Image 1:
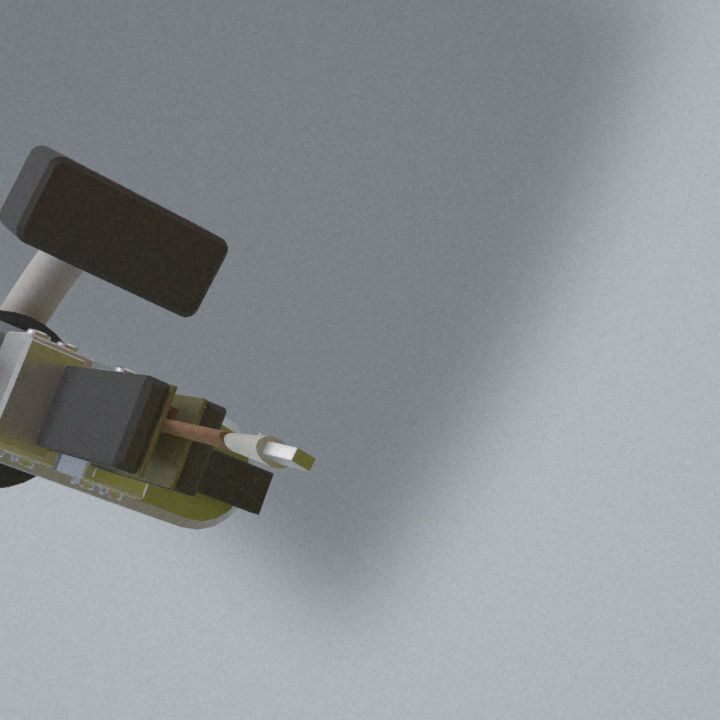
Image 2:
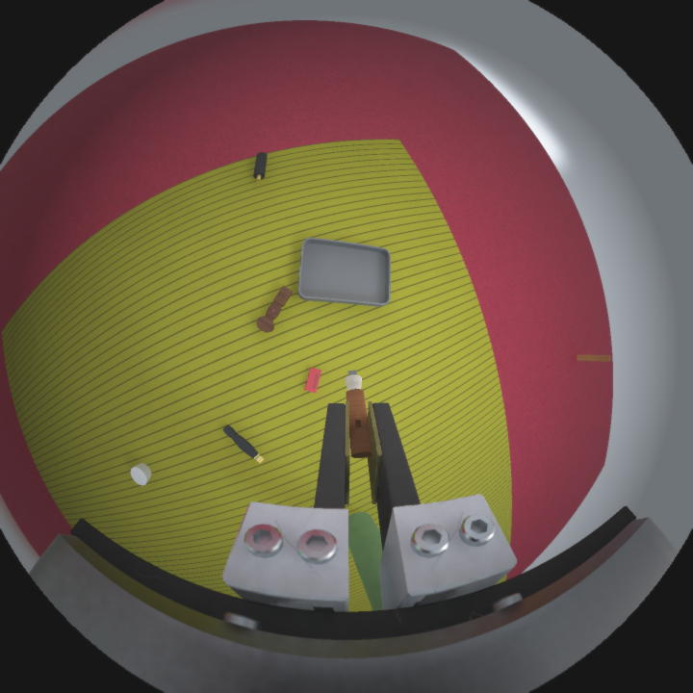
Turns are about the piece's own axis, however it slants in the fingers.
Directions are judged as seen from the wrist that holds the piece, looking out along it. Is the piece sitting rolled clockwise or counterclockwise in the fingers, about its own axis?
counterclockwise
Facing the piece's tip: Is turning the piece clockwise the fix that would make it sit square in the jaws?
no
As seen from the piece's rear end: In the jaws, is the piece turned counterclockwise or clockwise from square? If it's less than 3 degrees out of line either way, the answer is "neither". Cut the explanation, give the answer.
counterclockwise
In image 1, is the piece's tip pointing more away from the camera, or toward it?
toward
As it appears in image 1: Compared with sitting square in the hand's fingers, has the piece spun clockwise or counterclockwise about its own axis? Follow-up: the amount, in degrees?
clockwise, 7 degrees
